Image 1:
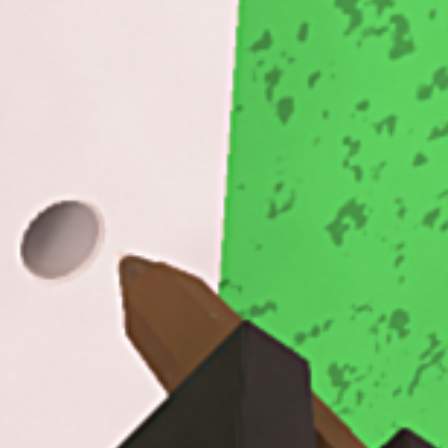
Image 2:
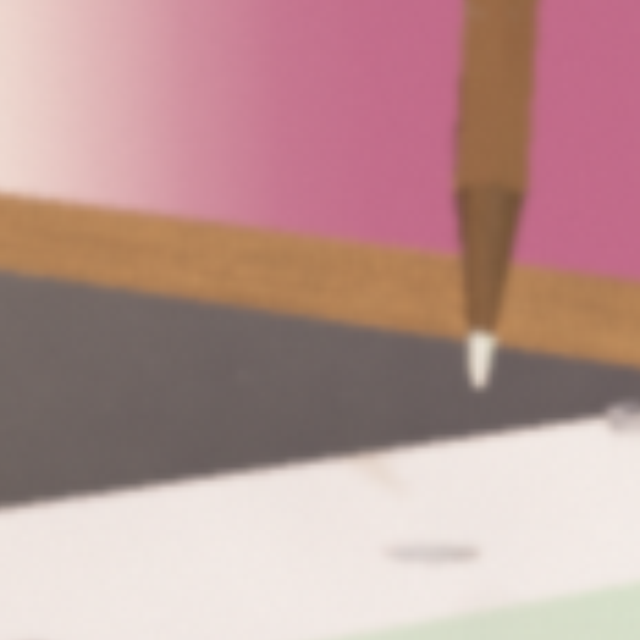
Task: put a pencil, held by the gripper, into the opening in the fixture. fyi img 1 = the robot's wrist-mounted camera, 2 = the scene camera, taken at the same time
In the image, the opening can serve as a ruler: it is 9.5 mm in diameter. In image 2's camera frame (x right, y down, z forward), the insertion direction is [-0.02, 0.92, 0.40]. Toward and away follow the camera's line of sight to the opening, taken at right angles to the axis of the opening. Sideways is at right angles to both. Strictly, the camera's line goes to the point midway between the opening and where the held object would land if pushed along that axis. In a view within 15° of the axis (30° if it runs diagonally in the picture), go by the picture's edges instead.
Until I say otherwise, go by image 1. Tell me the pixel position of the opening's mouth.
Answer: [62, 242]
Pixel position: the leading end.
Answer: [120, 255]
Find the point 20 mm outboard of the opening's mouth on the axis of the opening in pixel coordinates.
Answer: [156, 333]
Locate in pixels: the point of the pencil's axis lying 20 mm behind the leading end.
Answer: [165, 309]
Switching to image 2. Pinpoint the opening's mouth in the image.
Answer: [432, 550]
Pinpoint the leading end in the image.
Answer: [478, 385]
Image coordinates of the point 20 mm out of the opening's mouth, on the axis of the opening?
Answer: [429, 349]
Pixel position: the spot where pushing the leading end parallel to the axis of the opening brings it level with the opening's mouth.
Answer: [480, 537]
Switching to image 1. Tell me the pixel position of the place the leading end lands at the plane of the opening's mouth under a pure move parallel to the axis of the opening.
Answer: [49, 188]
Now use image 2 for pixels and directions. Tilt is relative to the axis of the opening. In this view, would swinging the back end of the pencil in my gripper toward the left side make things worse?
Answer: No
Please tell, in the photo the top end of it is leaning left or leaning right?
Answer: right
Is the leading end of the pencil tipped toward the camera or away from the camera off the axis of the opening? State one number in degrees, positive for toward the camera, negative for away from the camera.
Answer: 24
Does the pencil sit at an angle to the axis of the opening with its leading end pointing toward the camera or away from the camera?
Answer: toward
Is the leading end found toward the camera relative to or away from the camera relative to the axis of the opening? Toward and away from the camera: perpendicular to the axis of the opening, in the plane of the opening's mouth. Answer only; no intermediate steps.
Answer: away
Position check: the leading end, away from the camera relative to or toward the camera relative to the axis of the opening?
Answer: away
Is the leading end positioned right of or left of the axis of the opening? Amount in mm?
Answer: right, 4.7 mm
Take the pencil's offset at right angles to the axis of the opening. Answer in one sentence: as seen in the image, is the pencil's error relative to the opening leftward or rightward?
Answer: Its error is rightward.
